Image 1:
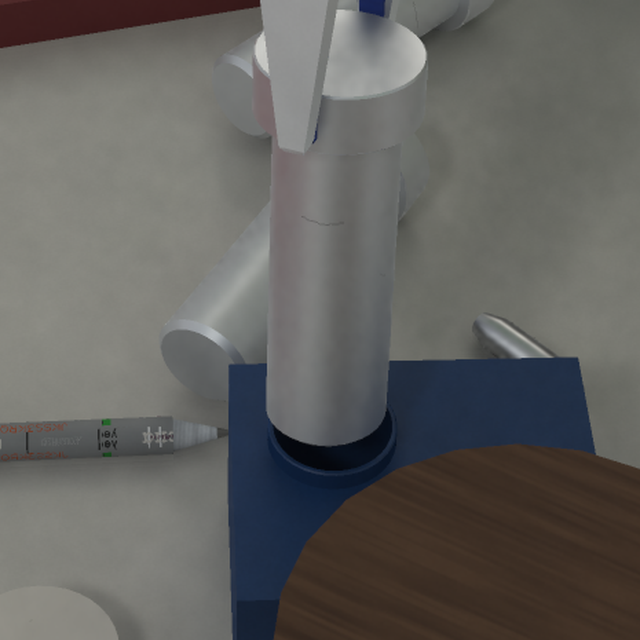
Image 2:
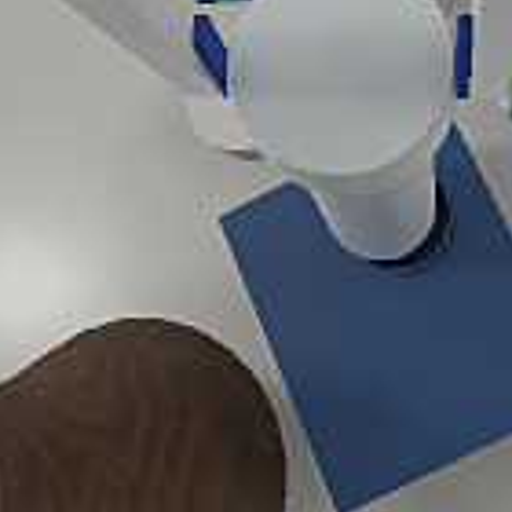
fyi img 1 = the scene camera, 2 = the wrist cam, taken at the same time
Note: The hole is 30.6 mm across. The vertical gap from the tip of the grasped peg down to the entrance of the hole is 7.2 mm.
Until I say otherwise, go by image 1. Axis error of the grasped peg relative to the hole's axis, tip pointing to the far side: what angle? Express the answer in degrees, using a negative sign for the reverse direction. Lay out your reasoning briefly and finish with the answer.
Tip at [325, 412]
50 mm back along its center line: [332, 251]
If it were straight, that would be at [333, 274]
The difference has a component of 24.5 px to the far side
At about 2.98 px/mm, that's 24.5 / 2.98 = 8.2 mm
Its rear end leans asin(8.2 / 50) = 9° that way, so its tip points to the near side
=> -9
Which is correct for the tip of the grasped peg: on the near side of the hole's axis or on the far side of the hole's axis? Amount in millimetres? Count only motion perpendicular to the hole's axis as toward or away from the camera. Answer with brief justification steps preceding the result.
Image 1: tip at [325, 412], hole at [332, 424]
Image 2: tip at [381, 208], hole at [396, 216]
Let g be the gap along the axis, d the offset away from image 1's camera, and s the offset to the right in image 1
s ≈ -1.9 mm
In image 1 it looks 2.9 mm out along the axis: 0.65 g + 0.76 d = 2.9
In image 2 it looks 1.0 mm across the axis (down is positive): -0.86 d + 0.52 s = 1.0
Solving: g = 7.2 mm, d = -2.3 mm
=> Near side, 2.3 mm
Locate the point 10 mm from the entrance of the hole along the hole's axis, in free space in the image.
[334, 398]
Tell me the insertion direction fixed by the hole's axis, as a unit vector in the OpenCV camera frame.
[-0.08, 0.71, 0.70]
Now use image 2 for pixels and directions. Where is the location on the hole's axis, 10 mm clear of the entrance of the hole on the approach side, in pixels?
[389, 210]
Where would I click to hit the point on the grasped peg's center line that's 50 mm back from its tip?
[367, 156]
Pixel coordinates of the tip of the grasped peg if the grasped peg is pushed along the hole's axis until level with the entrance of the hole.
[387, 212]
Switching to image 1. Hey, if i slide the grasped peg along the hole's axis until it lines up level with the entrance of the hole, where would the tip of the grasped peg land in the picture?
[324, 431]
